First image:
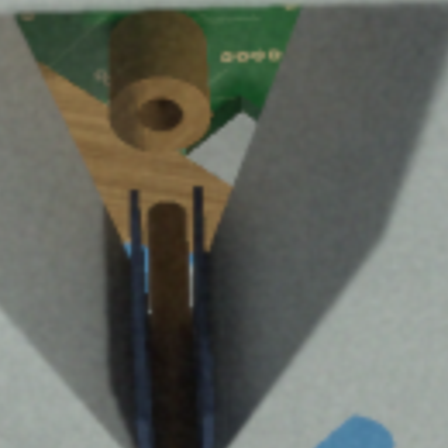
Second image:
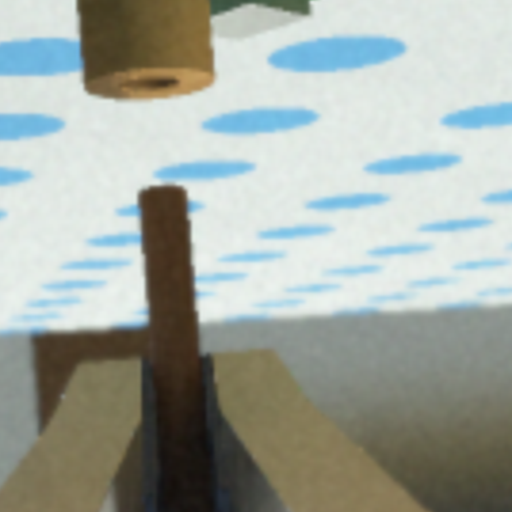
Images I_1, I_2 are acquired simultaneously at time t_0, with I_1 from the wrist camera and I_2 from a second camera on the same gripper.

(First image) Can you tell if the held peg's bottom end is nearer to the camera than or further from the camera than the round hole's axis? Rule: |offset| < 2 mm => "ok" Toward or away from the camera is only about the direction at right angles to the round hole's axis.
further

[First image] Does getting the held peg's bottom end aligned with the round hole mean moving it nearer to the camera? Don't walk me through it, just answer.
yes
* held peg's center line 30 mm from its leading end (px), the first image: [174, 408]
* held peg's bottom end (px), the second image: [162, 188]
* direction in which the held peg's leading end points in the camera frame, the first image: [-0.08, -0.75, 0.66]
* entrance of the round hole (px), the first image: [160, 116]
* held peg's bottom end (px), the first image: [166, 213]
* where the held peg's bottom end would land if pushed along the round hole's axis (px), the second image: [155, 103]
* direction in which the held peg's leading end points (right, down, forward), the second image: [-0.09, -1.00, 0.05]
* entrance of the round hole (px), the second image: [149, 84]
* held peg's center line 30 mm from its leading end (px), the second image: [186, 484]
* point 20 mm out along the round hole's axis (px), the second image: [167, 290]
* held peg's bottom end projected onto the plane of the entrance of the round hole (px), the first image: [164, 163]
